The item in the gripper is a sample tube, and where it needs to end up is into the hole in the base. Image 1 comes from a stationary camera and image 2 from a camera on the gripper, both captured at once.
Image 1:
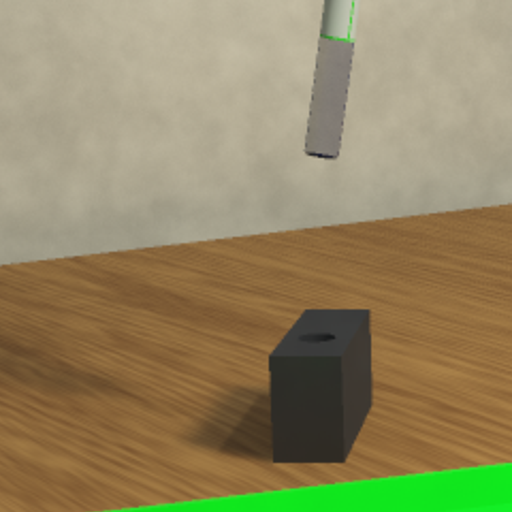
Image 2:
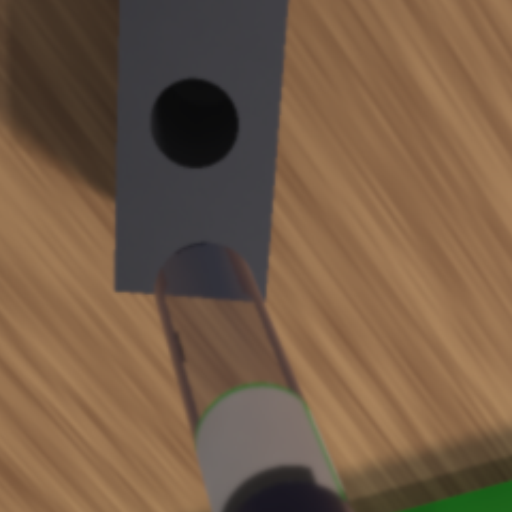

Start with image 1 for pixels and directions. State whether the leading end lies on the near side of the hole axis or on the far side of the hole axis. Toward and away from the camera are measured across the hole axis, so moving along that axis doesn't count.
Near side

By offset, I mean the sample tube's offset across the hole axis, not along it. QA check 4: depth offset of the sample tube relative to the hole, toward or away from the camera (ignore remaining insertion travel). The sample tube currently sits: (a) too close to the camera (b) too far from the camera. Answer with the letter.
a

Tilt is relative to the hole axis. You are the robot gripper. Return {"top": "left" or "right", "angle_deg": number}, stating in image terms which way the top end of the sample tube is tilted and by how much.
{"top": "right", "angle_deg": 9}

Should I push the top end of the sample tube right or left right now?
Left

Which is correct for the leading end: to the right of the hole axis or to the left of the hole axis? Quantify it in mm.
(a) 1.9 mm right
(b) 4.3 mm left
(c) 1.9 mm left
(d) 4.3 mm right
d

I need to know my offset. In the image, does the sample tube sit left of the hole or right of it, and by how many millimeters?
Right of it, 4.3 mm

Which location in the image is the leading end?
(321, 155)

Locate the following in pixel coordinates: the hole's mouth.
(316, 337)

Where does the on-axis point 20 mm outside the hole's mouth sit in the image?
(314, 288)

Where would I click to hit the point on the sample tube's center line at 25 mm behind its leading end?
(330, 91)

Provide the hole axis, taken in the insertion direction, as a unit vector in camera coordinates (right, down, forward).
[0.00, 0.98, 0.22]

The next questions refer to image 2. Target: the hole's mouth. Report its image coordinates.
(194, 124)

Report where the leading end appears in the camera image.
(203, 288)

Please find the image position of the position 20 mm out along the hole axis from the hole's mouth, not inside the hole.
(188, 159)

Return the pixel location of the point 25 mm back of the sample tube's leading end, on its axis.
(230, 364)

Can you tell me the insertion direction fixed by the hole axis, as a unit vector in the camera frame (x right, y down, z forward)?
[0.00, -0.55, 0.83]

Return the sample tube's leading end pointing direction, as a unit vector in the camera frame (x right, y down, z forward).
[-0.17, -0.55, 0.82]

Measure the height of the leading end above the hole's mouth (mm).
72.4 mm

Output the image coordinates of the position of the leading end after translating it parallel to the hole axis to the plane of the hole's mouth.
(221, 133)

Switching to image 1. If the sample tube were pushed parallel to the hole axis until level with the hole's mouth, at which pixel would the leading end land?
(327, 338)
